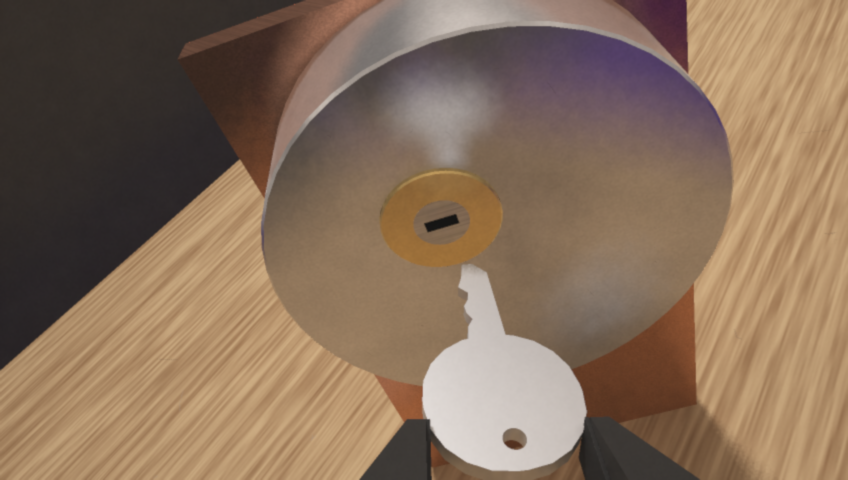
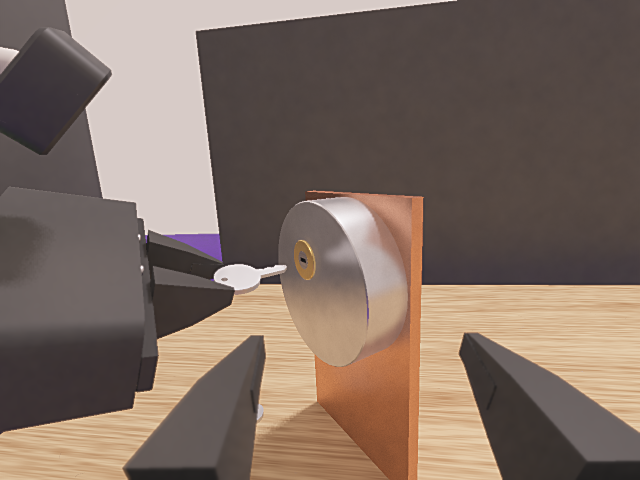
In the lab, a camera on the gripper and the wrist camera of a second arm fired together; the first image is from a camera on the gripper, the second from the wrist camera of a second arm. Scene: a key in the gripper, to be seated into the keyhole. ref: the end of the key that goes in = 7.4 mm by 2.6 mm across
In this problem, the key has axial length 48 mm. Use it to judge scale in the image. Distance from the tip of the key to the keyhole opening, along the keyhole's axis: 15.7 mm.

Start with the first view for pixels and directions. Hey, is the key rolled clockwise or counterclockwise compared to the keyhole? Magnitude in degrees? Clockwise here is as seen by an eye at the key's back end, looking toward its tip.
Clockwise, 18°
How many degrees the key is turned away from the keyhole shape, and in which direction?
18° clockwise
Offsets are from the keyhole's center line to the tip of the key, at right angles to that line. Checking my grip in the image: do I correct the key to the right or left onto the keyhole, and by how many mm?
Left, 3.6 mm
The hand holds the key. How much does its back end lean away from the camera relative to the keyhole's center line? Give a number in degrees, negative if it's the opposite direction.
0
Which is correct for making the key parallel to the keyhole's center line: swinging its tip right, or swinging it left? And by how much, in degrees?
Right, 3°
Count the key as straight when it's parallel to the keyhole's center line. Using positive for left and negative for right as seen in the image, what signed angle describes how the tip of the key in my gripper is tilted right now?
3°
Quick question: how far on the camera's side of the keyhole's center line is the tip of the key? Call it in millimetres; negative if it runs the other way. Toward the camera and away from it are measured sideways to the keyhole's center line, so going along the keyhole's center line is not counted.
-0.8
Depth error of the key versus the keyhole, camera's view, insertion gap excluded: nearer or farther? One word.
farther
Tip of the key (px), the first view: (466, 268)
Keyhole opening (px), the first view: (441, 223)
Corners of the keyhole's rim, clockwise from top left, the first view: (423, 223), (456, 213), (459, 223), (427, 232)
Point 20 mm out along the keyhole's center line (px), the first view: (451, 283)
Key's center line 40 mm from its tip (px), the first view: (509, 430)
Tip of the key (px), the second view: (285, 267)
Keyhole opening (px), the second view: (303, 260)
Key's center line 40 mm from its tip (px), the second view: (228, 280)
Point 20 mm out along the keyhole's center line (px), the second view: (277, 265)
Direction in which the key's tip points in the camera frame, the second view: [0.82, -0.16, 0.55]
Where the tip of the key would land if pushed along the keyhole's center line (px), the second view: (305, 262)
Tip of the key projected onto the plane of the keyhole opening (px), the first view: (457, 223)
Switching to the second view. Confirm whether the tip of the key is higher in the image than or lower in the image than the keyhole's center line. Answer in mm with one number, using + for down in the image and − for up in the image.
2.3
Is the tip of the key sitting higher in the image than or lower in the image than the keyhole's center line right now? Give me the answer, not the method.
Lower
